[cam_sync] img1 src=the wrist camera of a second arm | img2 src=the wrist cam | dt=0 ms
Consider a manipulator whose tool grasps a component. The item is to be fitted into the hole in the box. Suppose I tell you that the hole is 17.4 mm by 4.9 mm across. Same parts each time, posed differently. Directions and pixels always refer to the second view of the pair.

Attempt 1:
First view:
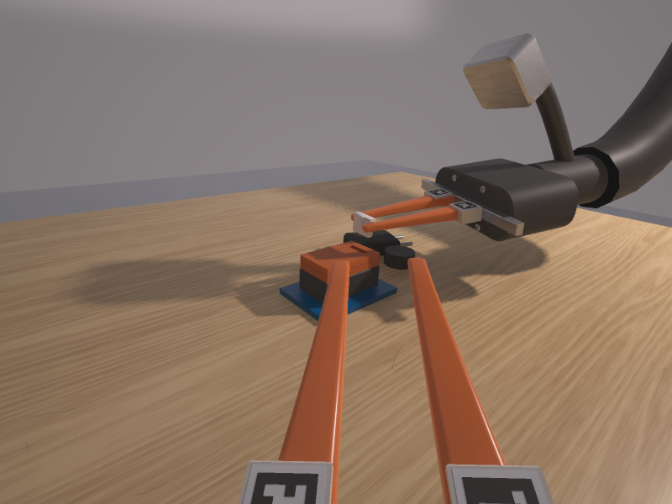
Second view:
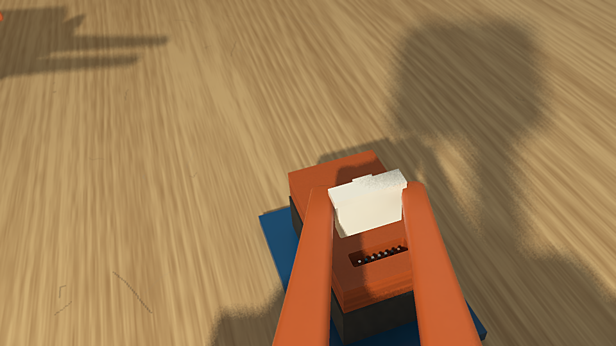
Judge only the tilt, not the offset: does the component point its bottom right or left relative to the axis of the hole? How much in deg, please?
Right, 2°

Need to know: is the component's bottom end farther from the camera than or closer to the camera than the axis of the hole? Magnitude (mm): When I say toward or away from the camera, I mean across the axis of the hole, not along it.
Closer, 1.4 mm

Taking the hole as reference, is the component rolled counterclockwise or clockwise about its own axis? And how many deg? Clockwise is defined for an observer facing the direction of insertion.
Clockwise, 2°

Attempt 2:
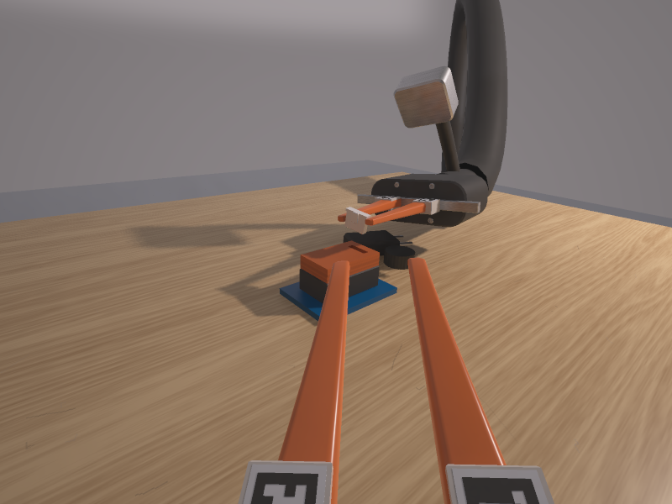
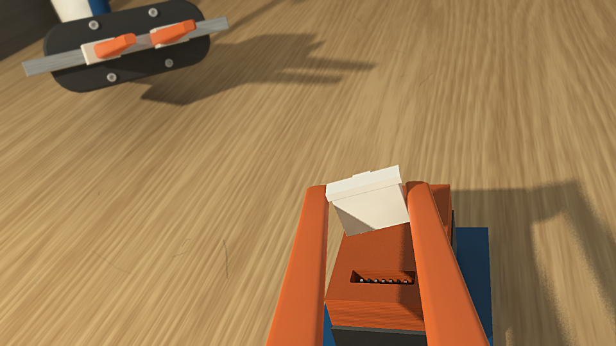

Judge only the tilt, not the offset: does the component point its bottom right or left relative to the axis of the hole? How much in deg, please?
Right, 8°

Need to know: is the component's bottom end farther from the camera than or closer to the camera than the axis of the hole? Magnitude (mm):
Farther, 2.8 mm

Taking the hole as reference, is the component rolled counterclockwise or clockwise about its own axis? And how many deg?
Counterclockwise, 11°

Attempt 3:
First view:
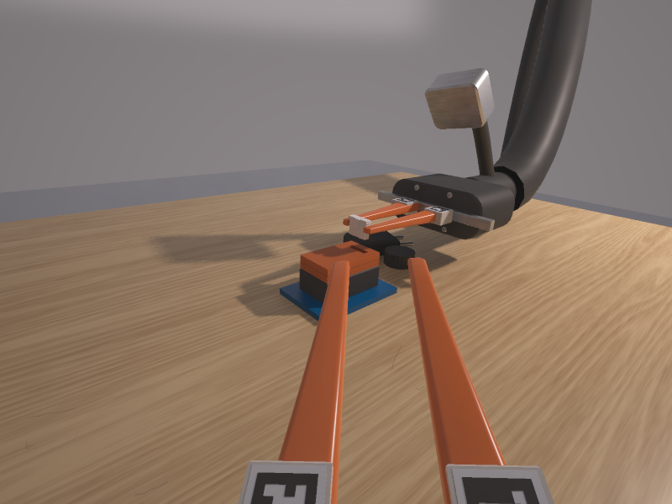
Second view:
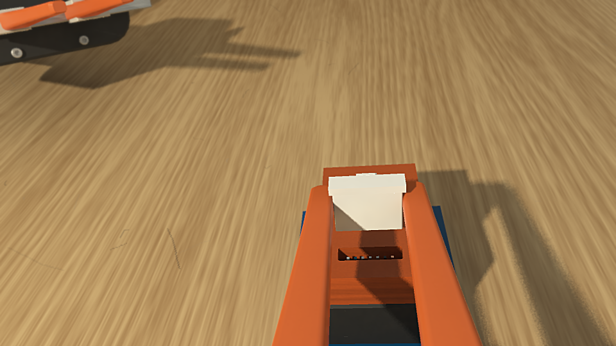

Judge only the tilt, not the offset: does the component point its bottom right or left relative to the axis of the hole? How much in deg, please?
0°

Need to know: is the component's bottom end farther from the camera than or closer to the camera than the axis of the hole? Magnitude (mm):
0.0 mm

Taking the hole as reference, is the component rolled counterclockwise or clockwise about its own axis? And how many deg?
0°

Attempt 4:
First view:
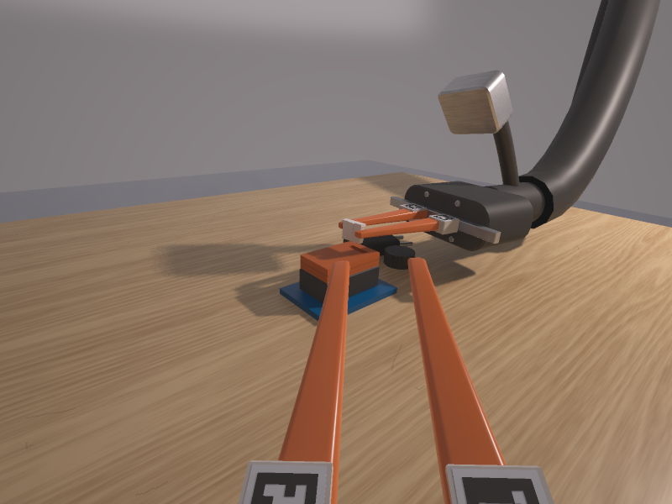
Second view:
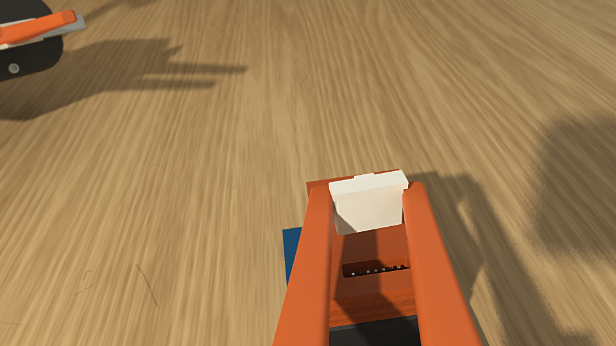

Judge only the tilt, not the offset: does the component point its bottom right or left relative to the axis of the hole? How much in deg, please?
Left, 2°

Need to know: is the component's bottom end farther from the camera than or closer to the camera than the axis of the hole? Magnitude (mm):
Farther, 6.6 mm

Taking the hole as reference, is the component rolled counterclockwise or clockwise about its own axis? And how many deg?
Counterclockwise, 5°
